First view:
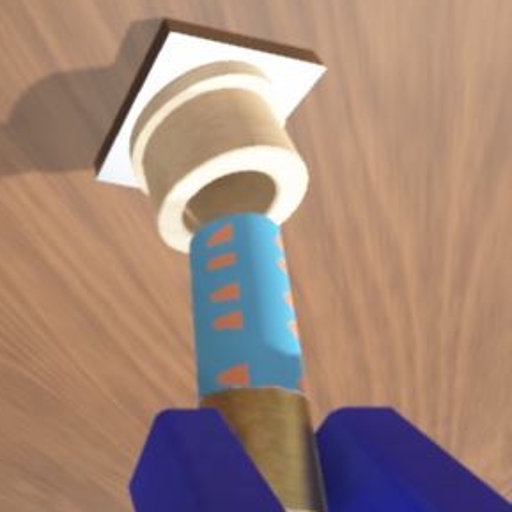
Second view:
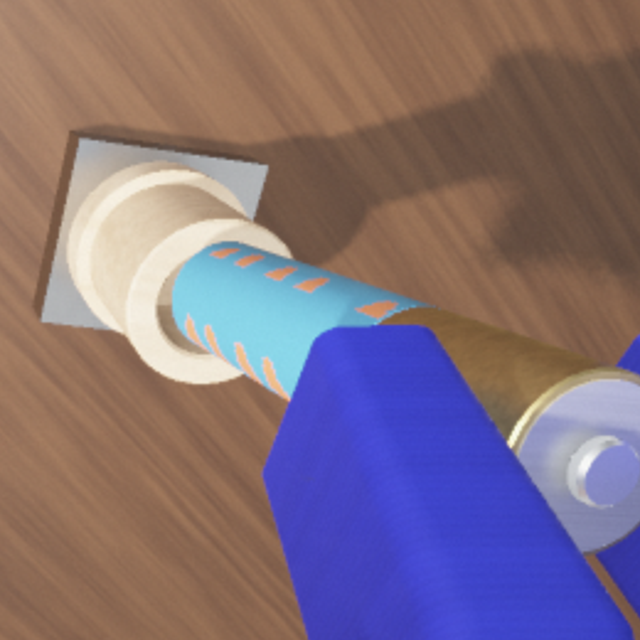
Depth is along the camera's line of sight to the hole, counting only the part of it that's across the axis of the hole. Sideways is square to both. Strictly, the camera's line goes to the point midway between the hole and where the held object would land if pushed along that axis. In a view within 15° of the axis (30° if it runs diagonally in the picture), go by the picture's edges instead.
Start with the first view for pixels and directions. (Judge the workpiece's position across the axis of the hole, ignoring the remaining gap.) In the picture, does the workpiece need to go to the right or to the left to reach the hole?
It needs to go to the right.

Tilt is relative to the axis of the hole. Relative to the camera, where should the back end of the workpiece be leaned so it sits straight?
Toward the camera

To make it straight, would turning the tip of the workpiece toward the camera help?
No

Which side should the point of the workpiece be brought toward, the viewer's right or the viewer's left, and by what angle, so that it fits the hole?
The viewer's left, 9°

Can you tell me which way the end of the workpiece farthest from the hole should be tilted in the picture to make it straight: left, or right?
Right

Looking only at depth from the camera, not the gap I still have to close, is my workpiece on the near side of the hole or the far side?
It's on the far side.

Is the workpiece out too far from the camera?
Yes
